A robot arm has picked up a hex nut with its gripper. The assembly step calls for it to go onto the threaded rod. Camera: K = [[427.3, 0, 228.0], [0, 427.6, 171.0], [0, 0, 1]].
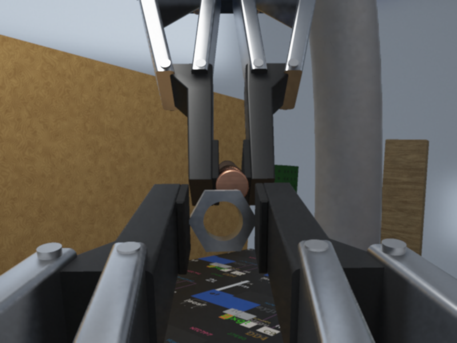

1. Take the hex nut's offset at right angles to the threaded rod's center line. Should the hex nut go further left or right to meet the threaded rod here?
right
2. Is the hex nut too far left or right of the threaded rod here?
left
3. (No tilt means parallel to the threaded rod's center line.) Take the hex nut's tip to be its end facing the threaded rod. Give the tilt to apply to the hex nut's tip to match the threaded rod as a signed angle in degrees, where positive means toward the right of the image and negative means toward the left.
+4°
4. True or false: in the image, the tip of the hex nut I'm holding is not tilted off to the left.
False
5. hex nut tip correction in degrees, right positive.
4
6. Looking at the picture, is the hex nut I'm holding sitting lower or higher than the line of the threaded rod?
lower
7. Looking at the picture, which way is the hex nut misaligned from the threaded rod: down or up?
Down
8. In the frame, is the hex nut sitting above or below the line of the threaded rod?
Below
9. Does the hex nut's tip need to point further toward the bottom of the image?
No
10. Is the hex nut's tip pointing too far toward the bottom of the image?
Yes
